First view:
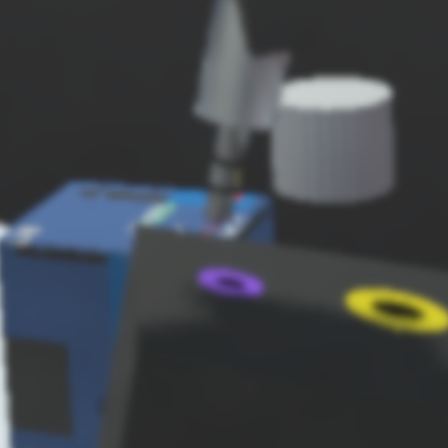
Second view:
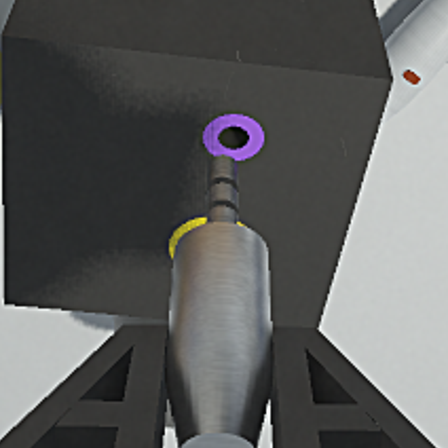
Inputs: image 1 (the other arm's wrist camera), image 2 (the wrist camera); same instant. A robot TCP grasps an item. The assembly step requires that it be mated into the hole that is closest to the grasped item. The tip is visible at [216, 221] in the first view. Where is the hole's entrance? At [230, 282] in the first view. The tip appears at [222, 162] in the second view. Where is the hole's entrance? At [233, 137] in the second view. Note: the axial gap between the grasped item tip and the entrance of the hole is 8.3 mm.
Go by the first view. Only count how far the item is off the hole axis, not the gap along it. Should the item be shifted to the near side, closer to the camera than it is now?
No
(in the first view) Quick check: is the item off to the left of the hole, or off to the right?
It's off to the left.
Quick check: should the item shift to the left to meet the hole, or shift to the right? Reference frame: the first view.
It should shift to the right.
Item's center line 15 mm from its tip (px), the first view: [237, 108]
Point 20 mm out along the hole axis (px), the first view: [258, 133]
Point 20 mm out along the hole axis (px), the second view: [233, 260]
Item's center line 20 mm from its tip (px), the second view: [220, 302]
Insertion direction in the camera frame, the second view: [0.01, -0.55, 0.84]
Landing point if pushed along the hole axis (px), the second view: [223, 117]
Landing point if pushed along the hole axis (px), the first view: [205, 283]
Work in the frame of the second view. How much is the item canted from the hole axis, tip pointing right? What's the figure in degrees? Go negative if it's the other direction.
0.0
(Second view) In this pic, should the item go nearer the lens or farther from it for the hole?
Farther
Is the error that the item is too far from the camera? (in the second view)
No
